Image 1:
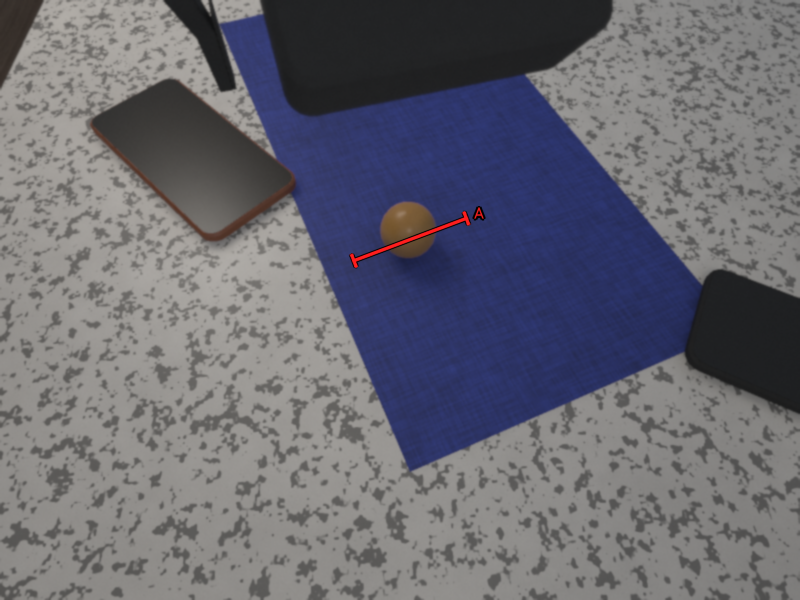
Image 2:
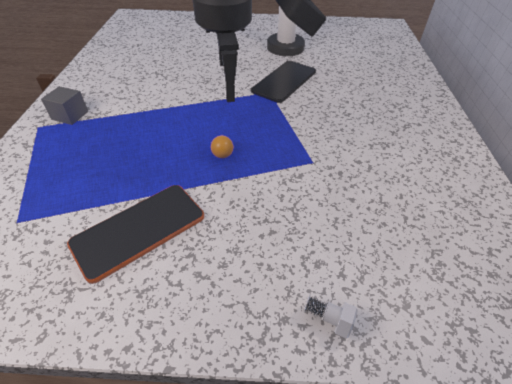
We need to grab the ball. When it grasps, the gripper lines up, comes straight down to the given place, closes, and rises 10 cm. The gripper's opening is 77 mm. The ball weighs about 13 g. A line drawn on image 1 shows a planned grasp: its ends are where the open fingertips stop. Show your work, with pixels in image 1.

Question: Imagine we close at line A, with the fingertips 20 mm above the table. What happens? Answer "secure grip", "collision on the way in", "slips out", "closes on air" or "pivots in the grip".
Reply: Open fingertips: [353, 260] and [466, 218]
Way in: clear.
The fingers overlap it by 14 mm from their tips.
Width at the pads: 31 mm
Once gripped, the pads press on it about 20° from head-on.
Weight: about 13 g
Center of mass: [408, 230], 9 mm horizontally from the middle of where it's gripped
The pads can hold that.
Answer: secure grip
